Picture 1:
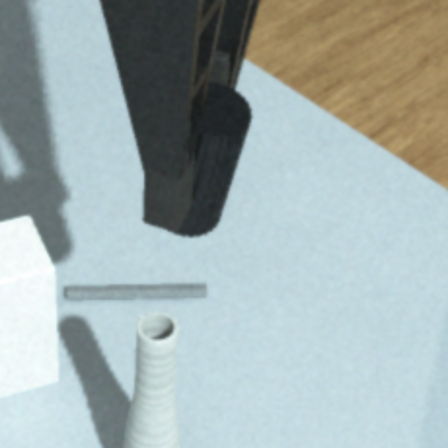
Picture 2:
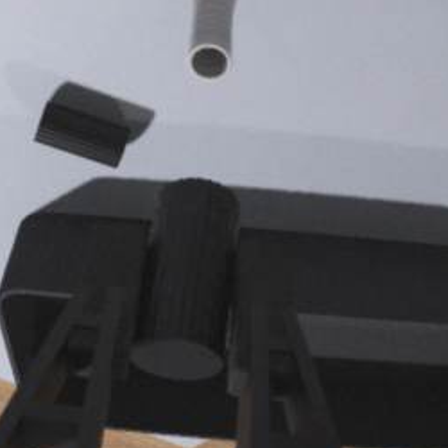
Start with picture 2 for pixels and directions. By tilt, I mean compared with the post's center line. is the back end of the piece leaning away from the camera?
yes
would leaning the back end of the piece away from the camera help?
no
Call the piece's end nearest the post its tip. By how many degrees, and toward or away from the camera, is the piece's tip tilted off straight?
9 degrees, toward the camera.
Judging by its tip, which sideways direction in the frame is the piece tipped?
Right
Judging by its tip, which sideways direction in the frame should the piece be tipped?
Left
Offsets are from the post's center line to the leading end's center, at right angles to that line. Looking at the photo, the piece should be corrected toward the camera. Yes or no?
Yes
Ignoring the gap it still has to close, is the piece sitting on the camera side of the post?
No
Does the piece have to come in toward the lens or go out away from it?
in
